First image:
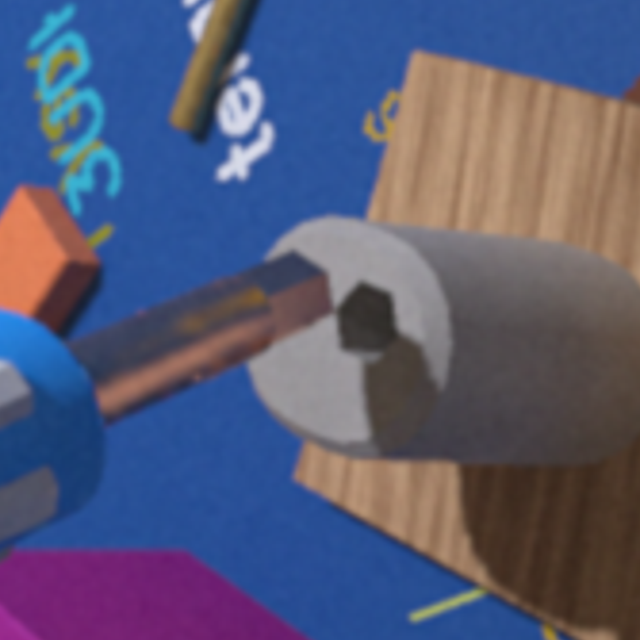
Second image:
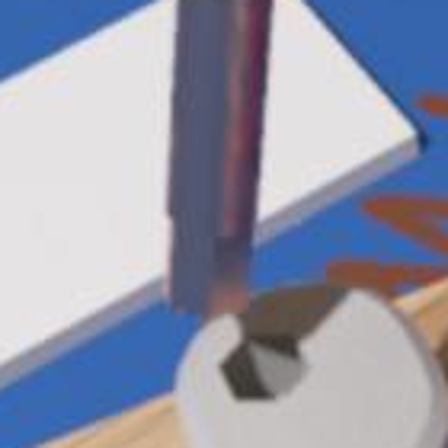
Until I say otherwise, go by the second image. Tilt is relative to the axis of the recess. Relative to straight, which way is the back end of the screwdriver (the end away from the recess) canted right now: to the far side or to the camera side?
Far side
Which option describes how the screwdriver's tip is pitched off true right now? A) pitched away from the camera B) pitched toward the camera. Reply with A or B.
B
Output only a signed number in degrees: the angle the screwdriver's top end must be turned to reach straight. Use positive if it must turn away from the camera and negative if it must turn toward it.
-15
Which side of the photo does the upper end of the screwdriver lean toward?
The right.
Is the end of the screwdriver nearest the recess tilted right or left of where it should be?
left
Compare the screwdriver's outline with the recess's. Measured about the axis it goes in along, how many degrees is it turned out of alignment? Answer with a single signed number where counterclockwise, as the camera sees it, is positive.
-16 degrees
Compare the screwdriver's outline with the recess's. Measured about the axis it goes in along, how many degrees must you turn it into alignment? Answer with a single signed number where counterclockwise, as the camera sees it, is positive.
+16 degrees
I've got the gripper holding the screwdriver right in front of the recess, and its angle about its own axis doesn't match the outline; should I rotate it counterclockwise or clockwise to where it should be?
Rotate it 16° counterclockwise.
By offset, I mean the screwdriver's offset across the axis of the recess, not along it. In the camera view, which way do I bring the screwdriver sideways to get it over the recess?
To the right
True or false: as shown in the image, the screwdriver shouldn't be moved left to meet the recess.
True
